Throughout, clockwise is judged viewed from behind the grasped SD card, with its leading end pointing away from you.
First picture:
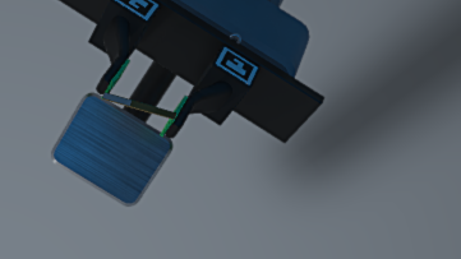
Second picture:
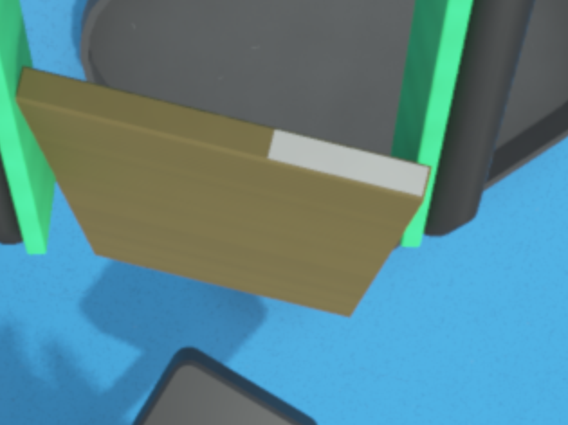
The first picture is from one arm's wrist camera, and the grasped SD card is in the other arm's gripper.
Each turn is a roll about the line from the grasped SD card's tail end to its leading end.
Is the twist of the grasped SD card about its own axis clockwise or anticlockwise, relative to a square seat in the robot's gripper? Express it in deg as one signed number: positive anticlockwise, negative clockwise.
-15
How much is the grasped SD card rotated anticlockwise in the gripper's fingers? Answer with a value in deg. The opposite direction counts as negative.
-15
